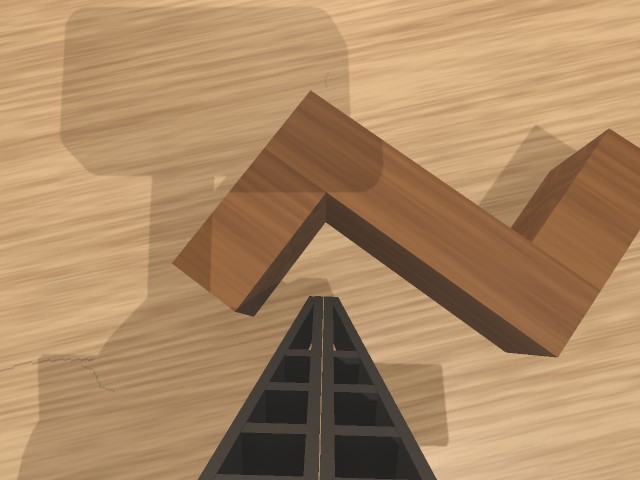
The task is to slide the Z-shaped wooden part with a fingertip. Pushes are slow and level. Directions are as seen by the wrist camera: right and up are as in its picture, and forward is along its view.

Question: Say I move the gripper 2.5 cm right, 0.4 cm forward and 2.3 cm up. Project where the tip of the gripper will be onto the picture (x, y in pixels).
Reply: (419, 223)

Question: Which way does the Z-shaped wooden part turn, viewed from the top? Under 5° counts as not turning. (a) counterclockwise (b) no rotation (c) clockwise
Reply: b
